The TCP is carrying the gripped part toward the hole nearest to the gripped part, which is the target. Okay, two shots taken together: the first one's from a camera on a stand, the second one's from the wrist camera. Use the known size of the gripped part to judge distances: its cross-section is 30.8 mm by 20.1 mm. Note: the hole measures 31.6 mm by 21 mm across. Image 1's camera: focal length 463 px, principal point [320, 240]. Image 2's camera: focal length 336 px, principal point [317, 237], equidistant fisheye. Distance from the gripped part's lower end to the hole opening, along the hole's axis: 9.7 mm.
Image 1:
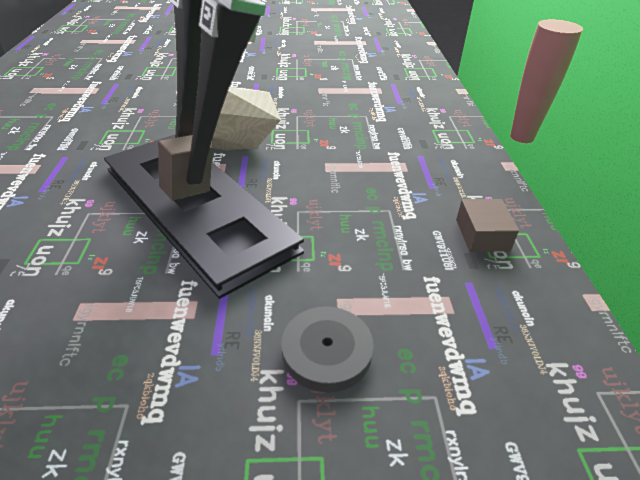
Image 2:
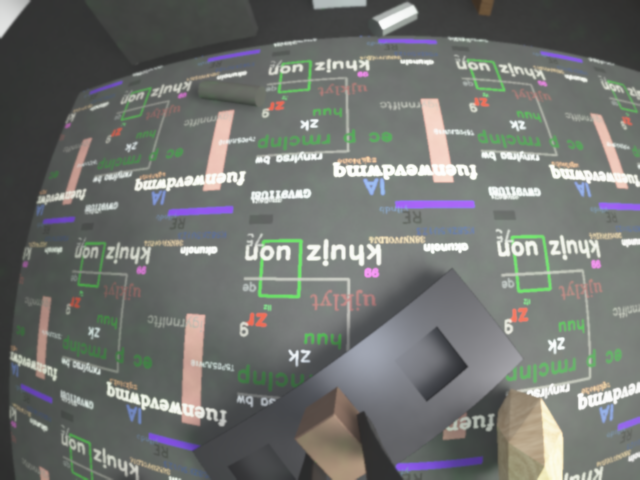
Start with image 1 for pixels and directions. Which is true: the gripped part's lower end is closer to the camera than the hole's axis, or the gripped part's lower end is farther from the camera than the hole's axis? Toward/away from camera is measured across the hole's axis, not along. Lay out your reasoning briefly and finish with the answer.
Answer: Image 1: leading end at [184, 189], hole at [196, 197]
Image 2: leading end at [340, 418], hole at [346, 427]
Let g be the gap along the axis, d the offset away from image 1's camera, and s the offset to the right in image 1
s ≈ -7.6 mm
In image 1 it looks 7.4 mm out along the axis: 0.82 g + 0.58 d + 0.01 s = 7.4
In image 2 it looks -4.2 mm across the axis (right is positive): 0.9 d + 0.44 s = -4.2
Solving: g = 9.8 mm, d = -1.0 mm
Final answer: Closer

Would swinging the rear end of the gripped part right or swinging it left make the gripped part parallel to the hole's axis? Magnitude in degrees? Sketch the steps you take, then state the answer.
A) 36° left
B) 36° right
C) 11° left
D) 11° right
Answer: Leading end at [184, 189]
30 mm back along its center line: [185, 154]
If it were straight, that would be at [177, 154]
The difference has a component of 8.1 px right
At about 1.46 px/mm, that's 8.1 / 1.46 = 5.5 mm
Its rear end leans asin(5.5 / 30) = 11° that way, so its leading end points left
Final answer: C

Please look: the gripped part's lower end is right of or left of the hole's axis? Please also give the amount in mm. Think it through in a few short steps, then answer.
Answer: Leading end at [184, 189], hole at [196, 197]
Gap along the axis ≈ 9.7 mm
Pushed straight in, it lands at [186, 199]
Its miss has a component of 10.3 px left
Scale that way ≈ 1.35 px/mm
Offset = 10.3 / 1.35 = 7.6 mm
Final answer: 7.6 mm left

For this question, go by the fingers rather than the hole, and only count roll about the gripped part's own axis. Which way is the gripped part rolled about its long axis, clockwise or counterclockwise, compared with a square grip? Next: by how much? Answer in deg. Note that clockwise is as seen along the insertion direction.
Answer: 7° counterclockwise

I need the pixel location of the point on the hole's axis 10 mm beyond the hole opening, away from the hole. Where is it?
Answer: [194, 186]

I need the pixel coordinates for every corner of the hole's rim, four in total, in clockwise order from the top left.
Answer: [171, 198], [208, 184], [222, 196], [184, 212]

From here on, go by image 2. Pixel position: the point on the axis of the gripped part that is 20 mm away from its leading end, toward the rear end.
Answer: [338, 435]

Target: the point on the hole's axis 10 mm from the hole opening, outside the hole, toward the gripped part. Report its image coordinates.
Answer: [345, 432]

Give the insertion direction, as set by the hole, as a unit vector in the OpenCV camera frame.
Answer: [0.14, 0.31, 0.94]

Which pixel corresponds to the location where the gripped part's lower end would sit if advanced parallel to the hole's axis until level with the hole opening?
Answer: [341, 415]

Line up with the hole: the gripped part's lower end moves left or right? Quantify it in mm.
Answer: 2.8 mm right
